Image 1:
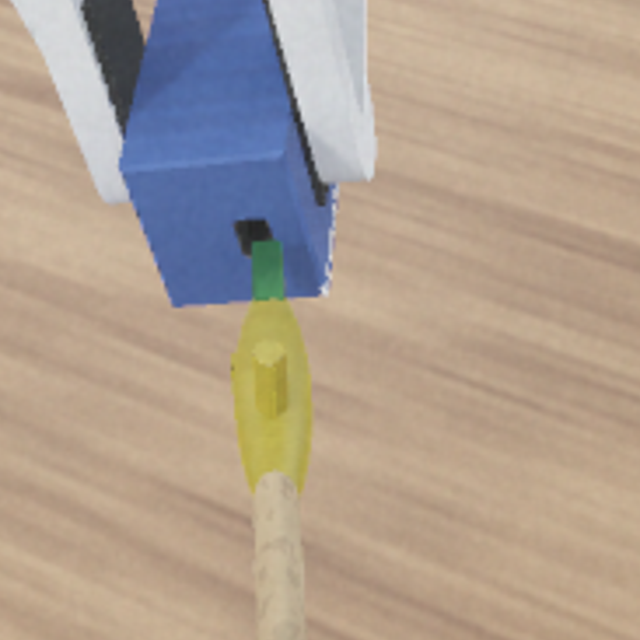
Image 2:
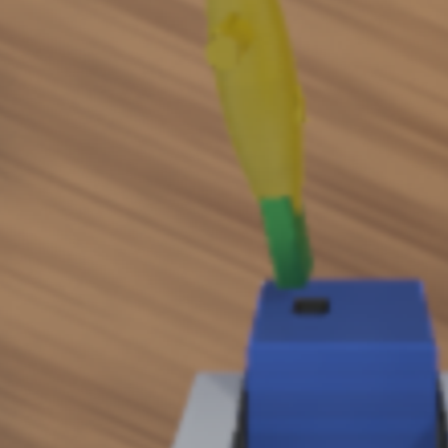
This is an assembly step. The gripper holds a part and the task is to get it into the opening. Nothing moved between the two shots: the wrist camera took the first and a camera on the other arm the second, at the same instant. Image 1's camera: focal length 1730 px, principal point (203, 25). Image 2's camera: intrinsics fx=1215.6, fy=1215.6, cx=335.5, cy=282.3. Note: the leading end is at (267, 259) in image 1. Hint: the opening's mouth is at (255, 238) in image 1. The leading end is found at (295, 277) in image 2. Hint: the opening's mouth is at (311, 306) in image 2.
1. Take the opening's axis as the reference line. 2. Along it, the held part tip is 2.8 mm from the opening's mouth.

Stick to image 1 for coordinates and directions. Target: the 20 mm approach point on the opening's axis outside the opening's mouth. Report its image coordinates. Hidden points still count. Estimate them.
(233, 392)

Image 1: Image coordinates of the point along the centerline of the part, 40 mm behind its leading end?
(278, 552)

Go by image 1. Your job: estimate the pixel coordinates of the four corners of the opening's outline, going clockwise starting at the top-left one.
(233, 221), (265, 219), (276, 254), (245, 257)

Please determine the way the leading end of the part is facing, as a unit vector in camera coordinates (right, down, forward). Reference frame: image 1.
[0.01, -0.48, 0.88]

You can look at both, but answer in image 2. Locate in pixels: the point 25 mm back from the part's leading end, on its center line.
(247, 32)

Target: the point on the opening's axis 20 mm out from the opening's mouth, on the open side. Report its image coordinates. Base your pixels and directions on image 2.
(309, 105)

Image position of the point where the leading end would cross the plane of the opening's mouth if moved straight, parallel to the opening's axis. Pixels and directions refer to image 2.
(296, 304)

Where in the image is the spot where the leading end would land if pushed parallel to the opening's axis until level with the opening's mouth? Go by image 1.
(270, 239)

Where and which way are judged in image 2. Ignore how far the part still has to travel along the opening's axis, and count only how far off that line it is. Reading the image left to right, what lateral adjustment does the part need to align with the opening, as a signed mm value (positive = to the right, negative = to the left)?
+1.5 mm

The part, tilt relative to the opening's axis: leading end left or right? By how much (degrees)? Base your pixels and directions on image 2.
Right, 9 degrees

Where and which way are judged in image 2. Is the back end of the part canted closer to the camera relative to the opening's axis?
Yes

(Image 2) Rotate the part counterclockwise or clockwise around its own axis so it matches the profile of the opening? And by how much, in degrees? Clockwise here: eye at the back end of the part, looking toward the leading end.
Counterclockwise, 9 degrees

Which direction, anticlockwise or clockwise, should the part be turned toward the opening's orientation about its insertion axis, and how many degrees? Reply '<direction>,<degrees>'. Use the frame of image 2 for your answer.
anticlockwise,9

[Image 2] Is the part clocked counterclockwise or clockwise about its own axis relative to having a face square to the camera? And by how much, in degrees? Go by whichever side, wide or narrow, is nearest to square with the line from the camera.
Unclear from this view: probably between 41 degrees clockwise and 4 degrees clockwise. A closer look or another angle would help.

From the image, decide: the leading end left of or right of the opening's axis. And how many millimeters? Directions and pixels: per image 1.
Right, 1.6 mm

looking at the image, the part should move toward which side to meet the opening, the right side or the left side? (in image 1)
the left side
